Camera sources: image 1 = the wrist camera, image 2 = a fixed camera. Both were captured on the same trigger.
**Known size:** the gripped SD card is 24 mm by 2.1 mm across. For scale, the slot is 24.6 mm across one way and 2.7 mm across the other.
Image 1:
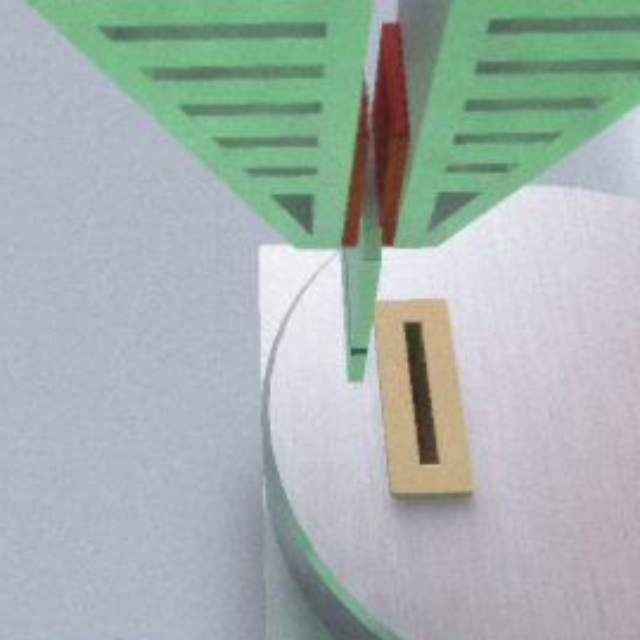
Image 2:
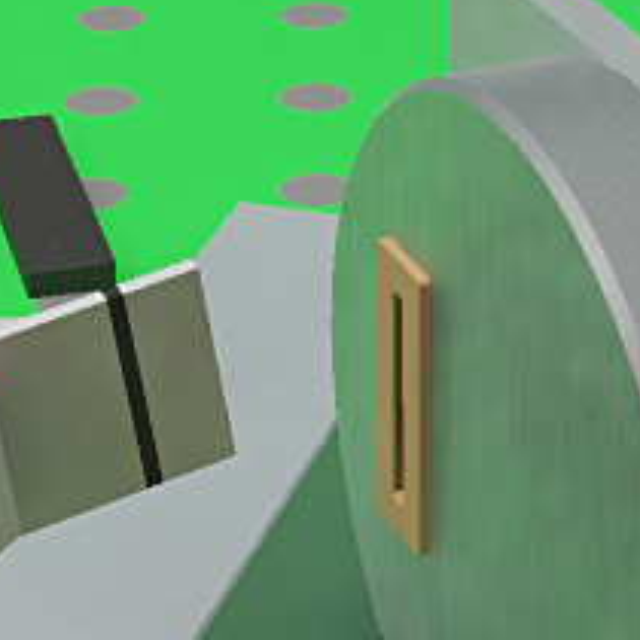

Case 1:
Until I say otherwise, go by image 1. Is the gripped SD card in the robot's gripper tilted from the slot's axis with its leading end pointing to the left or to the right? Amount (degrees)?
Left, 2 degrees

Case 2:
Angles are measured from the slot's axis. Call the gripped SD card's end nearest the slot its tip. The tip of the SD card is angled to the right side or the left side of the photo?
It is angled to the left side.

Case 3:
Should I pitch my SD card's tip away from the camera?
No.

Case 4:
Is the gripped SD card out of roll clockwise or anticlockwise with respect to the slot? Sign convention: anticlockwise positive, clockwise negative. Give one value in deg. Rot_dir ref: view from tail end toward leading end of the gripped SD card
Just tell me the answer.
0

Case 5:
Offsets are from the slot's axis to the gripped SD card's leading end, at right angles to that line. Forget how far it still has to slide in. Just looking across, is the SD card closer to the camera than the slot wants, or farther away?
farther away

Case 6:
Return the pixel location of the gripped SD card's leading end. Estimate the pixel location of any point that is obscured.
(350, 302)

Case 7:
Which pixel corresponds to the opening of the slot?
(420, 389)

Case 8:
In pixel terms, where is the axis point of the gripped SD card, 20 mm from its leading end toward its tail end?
(359, 224)

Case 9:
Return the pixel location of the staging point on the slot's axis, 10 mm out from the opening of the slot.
(426, 350)

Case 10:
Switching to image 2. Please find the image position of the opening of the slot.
(397, 398)

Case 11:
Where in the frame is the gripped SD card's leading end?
(214, 358)

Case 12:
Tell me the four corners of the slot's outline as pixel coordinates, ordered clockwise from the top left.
(392, 291), (401, 301), (402, 504), (392, 492)

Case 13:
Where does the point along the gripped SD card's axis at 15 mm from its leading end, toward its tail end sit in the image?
(84, 405)

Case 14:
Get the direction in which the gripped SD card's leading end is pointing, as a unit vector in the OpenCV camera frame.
[0.89, -0.29, 0.35]

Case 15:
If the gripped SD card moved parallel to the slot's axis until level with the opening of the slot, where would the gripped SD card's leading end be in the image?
(359, 327)

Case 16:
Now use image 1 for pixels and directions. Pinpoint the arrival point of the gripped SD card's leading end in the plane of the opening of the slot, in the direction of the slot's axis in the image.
(346, 372)
